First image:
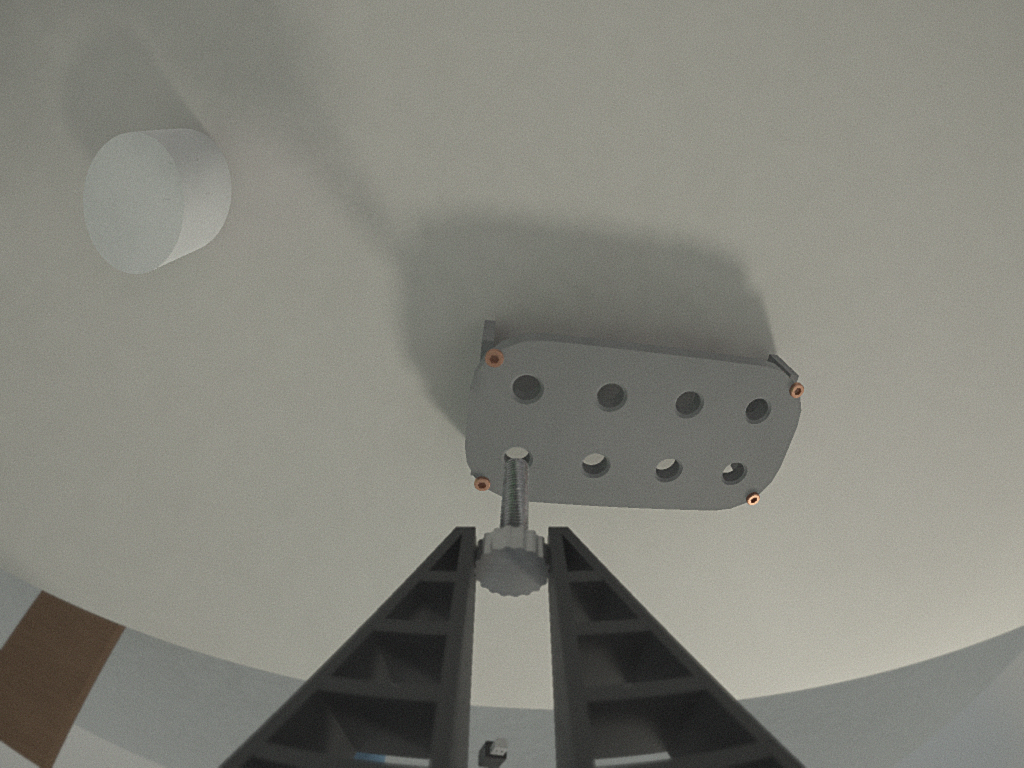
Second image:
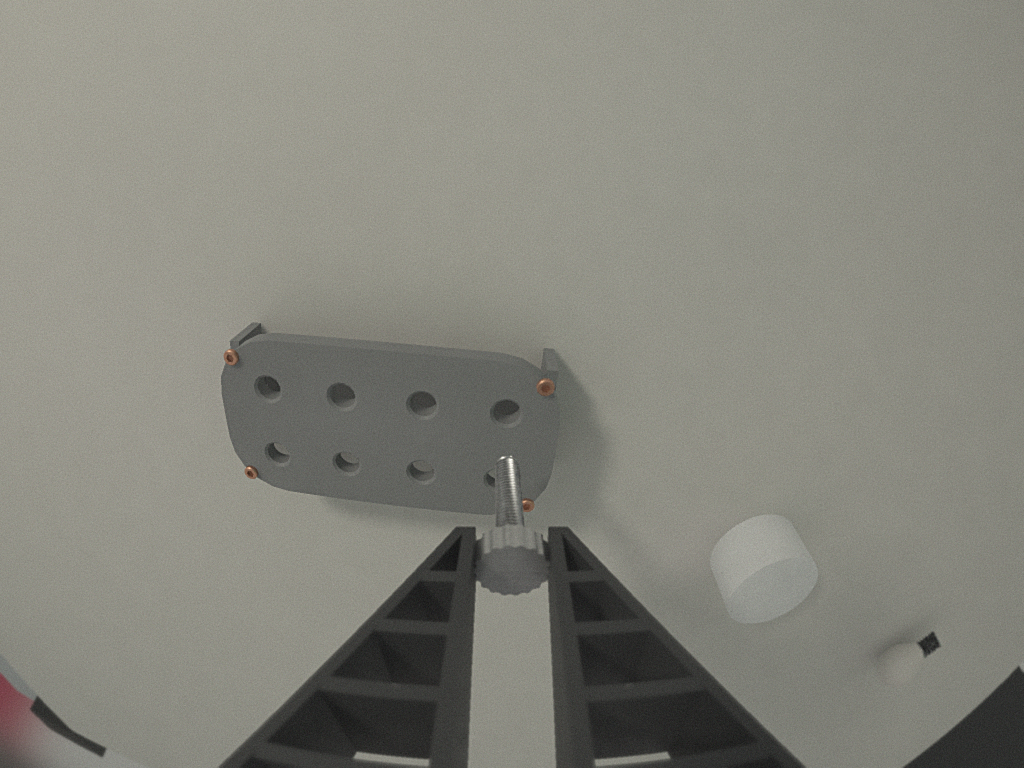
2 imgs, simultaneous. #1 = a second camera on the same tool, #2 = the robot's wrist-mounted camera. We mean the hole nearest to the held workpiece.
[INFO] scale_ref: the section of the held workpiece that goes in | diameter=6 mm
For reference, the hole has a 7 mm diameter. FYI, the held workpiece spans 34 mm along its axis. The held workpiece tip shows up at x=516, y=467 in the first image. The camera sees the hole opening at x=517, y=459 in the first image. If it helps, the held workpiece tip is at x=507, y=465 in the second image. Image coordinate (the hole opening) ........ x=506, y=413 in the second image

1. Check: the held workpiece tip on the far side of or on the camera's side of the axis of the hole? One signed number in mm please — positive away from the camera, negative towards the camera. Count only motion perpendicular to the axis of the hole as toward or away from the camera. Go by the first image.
-7
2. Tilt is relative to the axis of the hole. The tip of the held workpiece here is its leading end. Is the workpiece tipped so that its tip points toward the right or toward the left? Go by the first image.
Its tip points toward the right.
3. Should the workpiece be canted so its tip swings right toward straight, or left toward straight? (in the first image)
Left
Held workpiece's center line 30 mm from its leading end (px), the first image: x=512, y=558
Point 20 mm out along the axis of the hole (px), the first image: x=517, y=508
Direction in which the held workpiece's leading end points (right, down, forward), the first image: [0.04, -0.45, 0.89]
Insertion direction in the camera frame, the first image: [0.00, -0.45, 0.89]
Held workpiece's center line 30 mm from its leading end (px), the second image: x=511, y=556
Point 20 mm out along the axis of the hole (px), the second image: x=505, y=459
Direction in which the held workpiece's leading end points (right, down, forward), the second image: [-0.04, -0.45, 0.89]
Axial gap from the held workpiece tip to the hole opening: 13 mm
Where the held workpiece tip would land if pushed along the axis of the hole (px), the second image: x=507, y=436
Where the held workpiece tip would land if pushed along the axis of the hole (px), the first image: x=516, y=438
